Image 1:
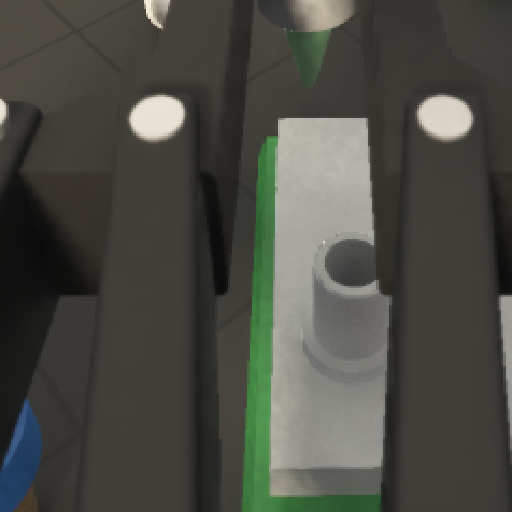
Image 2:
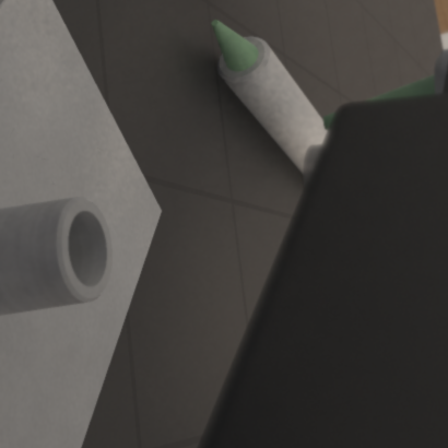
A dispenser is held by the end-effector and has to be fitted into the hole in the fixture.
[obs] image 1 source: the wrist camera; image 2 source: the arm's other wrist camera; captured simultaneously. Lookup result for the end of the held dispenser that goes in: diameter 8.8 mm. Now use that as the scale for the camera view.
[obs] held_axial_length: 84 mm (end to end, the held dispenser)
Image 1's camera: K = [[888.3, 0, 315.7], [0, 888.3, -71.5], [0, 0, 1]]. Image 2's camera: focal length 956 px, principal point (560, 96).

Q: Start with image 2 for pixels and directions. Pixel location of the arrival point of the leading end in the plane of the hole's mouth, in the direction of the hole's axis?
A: (85, 159)
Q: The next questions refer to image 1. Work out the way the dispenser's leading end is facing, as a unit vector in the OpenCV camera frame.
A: [0.01, 0.83, 0.55]
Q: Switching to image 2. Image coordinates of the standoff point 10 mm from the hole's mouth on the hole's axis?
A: (169, 236)
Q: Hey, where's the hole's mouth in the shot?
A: (88, 248)
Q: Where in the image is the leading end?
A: (325, 123)
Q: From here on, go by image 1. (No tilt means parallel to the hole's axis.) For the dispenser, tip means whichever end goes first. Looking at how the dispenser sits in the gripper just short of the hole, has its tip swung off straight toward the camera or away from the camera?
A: Its tip has swung 2° away from the camera.
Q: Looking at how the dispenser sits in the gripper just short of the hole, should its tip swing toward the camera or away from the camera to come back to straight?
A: Its tip should swing 2° toward the camera.
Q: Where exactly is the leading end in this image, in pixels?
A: (308, 83)
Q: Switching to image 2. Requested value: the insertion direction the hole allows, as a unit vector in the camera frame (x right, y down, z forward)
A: [-0.99, 0.15, -0.01]
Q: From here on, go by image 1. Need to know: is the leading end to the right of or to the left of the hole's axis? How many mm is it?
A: Left, 7 mm
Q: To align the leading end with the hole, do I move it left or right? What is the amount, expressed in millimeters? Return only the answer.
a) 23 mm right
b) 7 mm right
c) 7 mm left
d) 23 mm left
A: b
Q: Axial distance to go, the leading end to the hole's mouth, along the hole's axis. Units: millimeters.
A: 30 mm
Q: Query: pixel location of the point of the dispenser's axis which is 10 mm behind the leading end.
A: (308, 32)
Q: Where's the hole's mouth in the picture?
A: (353, 262)
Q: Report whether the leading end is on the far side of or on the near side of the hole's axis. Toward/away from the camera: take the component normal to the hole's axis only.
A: Far side
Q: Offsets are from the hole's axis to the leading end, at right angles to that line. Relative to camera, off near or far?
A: Far
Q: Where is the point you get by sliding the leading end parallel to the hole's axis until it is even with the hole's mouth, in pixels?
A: (309, 219)
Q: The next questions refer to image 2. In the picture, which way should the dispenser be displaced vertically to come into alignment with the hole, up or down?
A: Down
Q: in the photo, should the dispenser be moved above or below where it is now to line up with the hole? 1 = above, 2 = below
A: 2
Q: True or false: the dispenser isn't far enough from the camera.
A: False
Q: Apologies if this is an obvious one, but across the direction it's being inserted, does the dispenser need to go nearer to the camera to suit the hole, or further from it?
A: nearer
